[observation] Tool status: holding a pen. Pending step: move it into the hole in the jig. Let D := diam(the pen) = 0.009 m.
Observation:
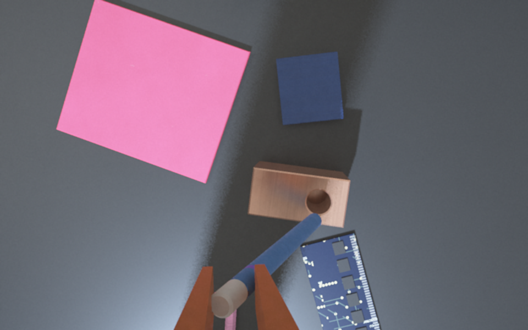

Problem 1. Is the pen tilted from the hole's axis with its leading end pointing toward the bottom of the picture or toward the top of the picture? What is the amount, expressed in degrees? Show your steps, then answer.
Leading end at [319, 215]
50 mm back along its center line: [297, 235]
If it were straight, that would be at [325, 235]
The difference has a component of 1.4 px toward the bottom of the picture
At about 1.89 px/mm, that's 1.4 / 1.89 = 0.7 mm
Its rear end leans asin(0.7 / 50) = 1° that way, so its leading end points toward the top of the picture
Answer: 1° up

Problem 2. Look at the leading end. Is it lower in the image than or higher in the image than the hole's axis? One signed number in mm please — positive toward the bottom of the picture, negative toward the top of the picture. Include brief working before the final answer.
Leading end at [319, 215], hole at [318, 202]
Gap along the axis ≈ 11.8 mm
Pushed straight in, it lands at [318, 211]
Its miss has a component of 9.5 px toward the bottom of the picture
Scale that way ≈ 1.52 px/mm
Offset = 9.5 / 1.52 = 6.2 mm
Answer: 6.2

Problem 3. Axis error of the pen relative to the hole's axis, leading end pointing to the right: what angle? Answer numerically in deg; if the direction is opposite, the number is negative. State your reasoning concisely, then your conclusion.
Leading end at [319, 215]
50 mm back along its center line: [297, 235]
If it were straight, that would be at [325, 235]
The difference has a component of 27.1 px to the left
At about 1.94 px/mm, that's 27.1 / 1.94 = 14.0 mm
Its rear end leans asin(14.0 / 50) = 16° that way, so its leading end points to the right
Answer: 16

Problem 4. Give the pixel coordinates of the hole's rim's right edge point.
[331, 202]

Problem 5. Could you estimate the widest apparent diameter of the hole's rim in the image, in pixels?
25

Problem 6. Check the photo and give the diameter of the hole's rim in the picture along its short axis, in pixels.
24

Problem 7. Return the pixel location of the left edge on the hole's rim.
[306, 202]

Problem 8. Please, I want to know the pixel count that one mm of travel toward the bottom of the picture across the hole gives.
1.5

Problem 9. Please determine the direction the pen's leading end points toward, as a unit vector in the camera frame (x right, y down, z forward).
[0.35, -0.10, 0.93]

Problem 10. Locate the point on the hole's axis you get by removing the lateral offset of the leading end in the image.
[319, 205]
